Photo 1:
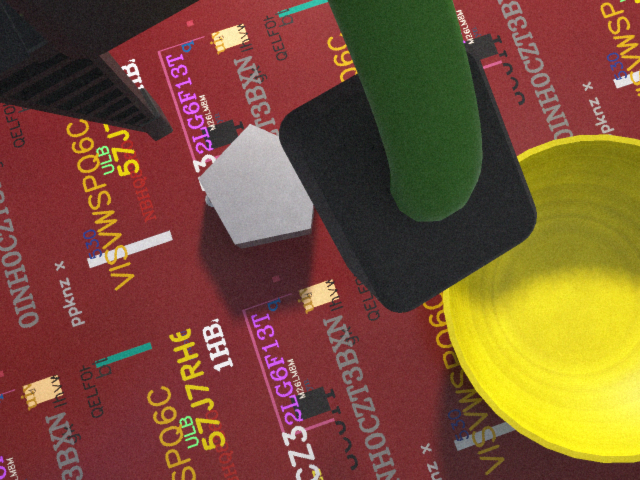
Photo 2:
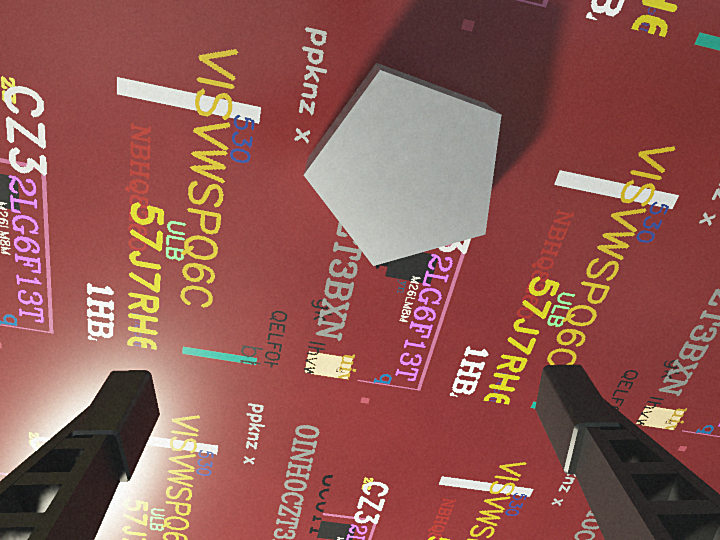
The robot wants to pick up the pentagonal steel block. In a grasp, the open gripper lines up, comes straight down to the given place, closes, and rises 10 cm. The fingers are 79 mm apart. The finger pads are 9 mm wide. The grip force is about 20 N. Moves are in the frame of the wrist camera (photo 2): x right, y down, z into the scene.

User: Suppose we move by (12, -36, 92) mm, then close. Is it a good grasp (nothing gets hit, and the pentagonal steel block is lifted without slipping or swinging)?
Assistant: No.

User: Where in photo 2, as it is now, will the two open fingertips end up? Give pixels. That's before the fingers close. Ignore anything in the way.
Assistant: (280, 241) and (487, 240)

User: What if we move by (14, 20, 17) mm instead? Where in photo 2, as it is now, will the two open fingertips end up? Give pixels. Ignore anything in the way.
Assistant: (244, 461) and (573, 455)

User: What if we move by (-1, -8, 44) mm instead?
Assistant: (212, 330) and (484, 327)

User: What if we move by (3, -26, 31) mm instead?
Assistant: (213, 266) and (511, 263)
